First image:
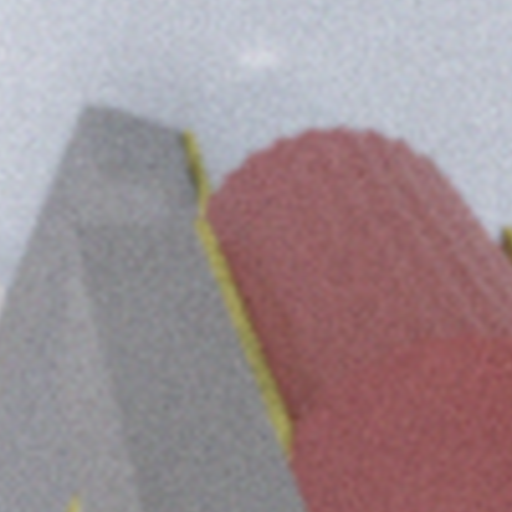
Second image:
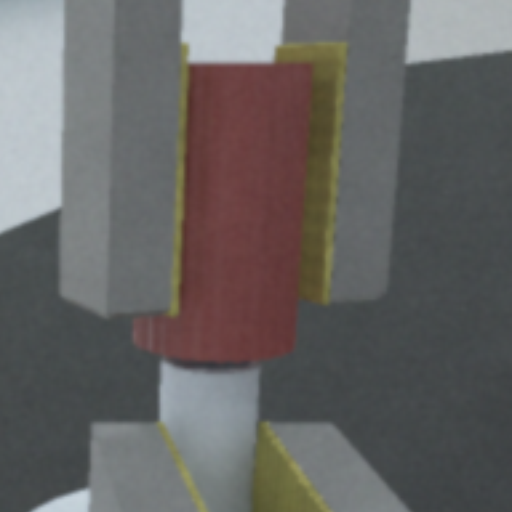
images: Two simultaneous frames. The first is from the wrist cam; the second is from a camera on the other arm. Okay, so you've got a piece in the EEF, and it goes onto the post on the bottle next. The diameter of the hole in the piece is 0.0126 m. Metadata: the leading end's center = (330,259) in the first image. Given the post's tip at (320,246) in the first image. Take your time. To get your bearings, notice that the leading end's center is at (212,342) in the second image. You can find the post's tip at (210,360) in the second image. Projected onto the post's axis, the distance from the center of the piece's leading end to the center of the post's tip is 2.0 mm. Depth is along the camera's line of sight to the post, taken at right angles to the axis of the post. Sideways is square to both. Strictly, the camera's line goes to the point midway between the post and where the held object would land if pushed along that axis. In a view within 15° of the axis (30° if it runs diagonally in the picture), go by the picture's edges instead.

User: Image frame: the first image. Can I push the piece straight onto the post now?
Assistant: Yes. It's lined up and straight, so push it straight on.
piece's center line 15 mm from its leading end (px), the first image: (384,365)
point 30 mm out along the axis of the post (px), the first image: (440,476)
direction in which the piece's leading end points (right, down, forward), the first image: [-0.01, -0.32, 0.95]
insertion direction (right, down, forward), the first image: [-0.01, -0.32, 0.95]
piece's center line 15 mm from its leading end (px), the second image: (219,206)
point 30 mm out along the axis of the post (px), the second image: (223,81)
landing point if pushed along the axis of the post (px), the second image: (212,360)
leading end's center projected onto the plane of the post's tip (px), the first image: (323,247)
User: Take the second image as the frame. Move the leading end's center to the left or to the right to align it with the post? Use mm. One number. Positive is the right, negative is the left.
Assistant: 0
